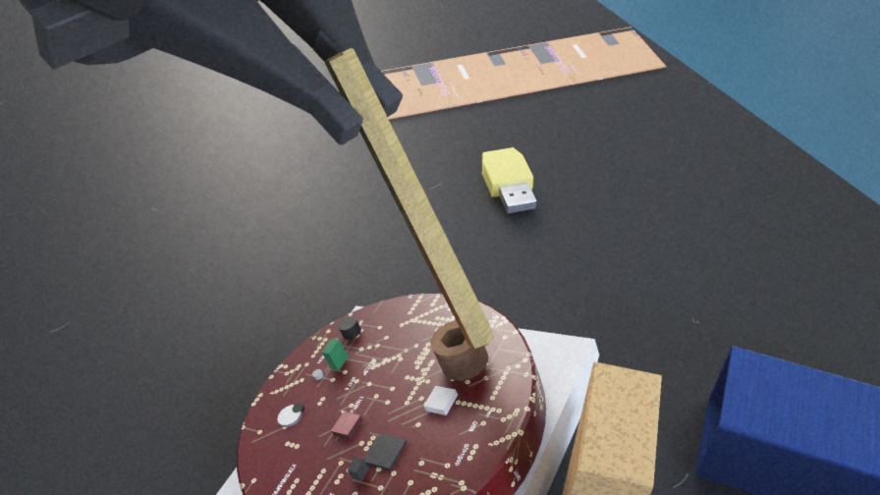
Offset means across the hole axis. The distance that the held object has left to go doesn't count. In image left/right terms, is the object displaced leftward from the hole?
No

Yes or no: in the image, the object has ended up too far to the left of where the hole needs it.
No

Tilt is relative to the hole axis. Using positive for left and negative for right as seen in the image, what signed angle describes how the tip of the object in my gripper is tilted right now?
-4°

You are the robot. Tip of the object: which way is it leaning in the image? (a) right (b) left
a

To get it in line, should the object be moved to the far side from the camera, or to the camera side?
To the far side from the camera, 9.5 mm.

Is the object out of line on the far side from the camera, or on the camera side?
On the camera side, 9.5 mm.

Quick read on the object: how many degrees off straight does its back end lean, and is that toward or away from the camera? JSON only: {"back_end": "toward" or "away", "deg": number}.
{"back_end": "away", "deg": 18}
